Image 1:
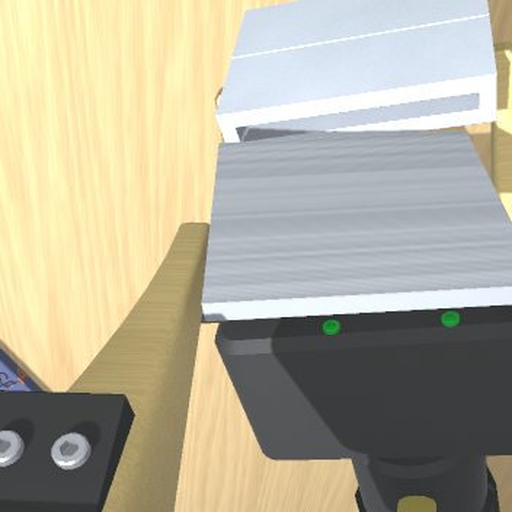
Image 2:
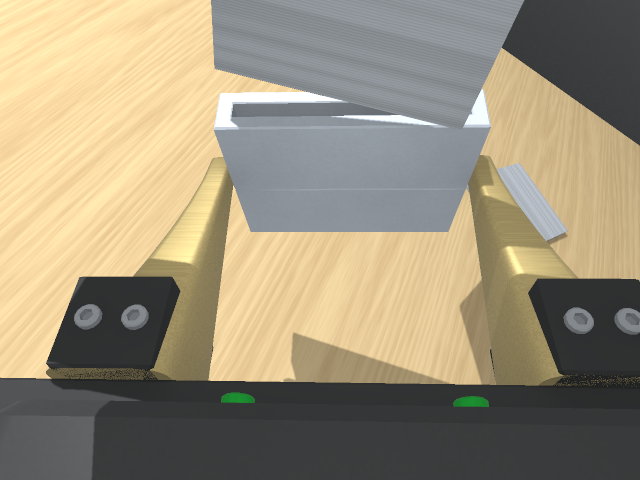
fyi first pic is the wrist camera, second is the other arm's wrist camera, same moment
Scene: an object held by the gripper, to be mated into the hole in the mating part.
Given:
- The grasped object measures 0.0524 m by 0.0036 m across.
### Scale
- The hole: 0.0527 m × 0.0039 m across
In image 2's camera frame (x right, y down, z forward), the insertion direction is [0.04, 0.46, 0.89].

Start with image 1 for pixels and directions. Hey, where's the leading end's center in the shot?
(342, 144)
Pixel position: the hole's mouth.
(353, 119)
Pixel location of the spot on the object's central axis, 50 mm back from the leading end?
(369, 285)
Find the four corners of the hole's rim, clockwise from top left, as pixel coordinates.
(235, 128), (479, 93), (479, 109), (240, 142)
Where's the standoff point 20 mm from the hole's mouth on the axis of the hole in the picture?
(348, 180)
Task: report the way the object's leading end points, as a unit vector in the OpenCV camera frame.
[-0.05, -0.68, 0.73]
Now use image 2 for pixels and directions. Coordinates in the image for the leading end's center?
(339, 95)
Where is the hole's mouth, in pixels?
(350, 108)
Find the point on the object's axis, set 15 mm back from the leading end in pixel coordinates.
(353, 24)
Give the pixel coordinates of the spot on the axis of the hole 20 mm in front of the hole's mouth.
(351, 27)
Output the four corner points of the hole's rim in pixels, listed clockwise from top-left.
(233, 103), (470, 100), (472, 113), (231, 116)
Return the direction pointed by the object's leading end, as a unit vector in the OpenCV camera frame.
[-0.14, 0.59, 0.79]
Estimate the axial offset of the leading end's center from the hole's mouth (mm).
5.6 mm
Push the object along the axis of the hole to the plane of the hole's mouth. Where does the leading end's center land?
(339, 114)
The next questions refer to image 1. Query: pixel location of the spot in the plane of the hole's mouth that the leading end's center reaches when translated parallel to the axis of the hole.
(344, 128)
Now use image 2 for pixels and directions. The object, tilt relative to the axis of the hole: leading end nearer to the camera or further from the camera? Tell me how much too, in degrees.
Nearer, 9.4°
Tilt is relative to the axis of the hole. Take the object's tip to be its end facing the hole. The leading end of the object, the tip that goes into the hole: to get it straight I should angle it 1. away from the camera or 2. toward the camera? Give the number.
1
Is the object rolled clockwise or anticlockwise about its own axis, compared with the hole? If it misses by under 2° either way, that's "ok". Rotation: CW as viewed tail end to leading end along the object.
Clockwise
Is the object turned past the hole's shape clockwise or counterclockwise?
clockwise
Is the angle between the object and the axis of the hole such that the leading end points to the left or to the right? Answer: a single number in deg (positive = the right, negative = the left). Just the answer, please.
-10.2
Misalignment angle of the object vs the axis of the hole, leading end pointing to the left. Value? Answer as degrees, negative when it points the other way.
10.2
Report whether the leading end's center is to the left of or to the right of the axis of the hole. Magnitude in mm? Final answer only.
Left, 2.4 mm
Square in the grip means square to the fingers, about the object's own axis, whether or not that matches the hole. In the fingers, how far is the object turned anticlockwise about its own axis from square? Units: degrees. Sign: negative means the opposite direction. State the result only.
0.5
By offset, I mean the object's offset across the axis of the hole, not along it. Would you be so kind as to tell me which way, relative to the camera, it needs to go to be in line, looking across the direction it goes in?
Away from the camera
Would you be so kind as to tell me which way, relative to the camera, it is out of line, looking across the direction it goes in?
Toward the camera
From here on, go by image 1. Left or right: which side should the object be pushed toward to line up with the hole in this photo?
right
